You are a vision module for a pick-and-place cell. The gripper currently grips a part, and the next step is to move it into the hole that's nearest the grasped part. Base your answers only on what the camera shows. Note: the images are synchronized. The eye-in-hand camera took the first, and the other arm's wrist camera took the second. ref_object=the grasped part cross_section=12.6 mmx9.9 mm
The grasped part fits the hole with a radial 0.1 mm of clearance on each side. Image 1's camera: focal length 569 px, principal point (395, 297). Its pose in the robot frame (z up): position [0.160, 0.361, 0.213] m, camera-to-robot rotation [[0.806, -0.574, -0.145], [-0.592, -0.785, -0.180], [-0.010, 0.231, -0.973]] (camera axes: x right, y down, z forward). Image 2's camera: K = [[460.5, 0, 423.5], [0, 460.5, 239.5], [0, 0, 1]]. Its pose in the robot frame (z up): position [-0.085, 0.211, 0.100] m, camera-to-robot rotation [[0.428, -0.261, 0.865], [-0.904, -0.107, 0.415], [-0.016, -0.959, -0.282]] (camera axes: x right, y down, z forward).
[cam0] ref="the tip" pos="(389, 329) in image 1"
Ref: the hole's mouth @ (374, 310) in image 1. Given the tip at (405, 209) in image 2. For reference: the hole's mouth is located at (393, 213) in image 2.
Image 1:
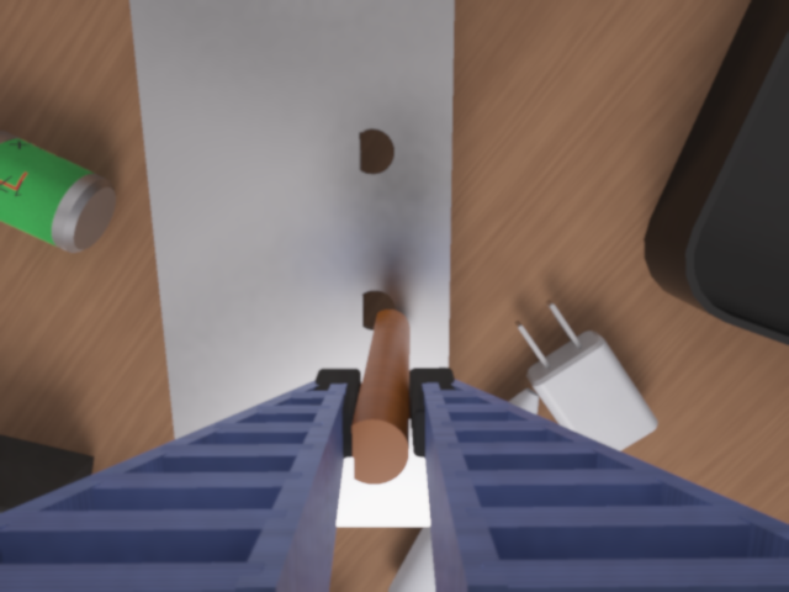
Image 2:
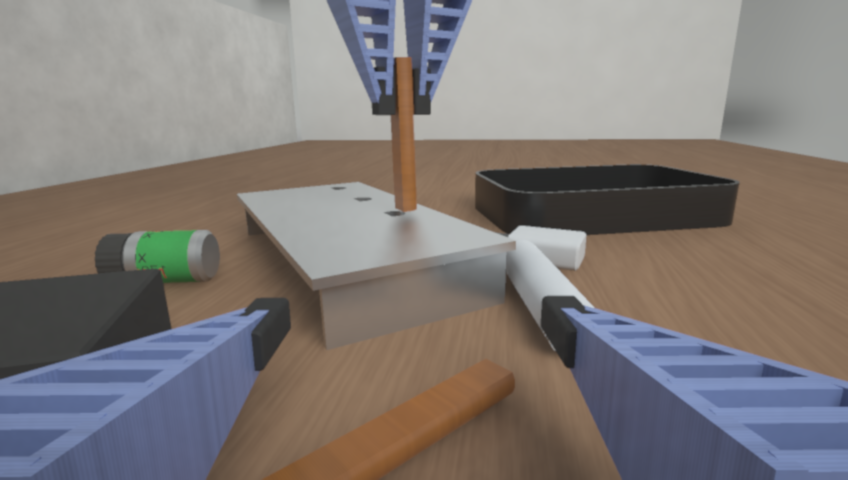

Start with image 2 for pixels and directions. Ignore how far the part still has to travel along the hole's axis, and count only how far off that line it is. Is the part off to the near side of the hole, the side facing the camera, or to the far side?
near

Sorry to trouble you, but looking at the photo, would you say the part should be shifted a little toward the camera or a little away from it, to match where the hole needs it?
away

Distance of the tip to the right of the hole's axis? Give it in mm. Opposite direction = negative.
6.3

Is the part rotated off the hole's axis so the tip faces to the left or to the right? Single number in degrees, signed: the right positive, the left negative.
1
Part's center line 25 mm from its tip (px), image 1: (385, 356)
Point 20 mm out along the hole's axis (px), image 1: (371, 329)
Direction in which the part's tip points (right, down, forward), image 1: [0.03, -0.23, 0.97]
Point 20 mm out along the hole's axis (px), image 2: (392, 176)
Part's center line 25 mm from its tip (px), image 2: (403, 162)
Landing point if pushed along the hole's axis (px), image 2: (405, 214)
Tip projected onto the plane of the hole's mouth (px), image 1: (389, 326)
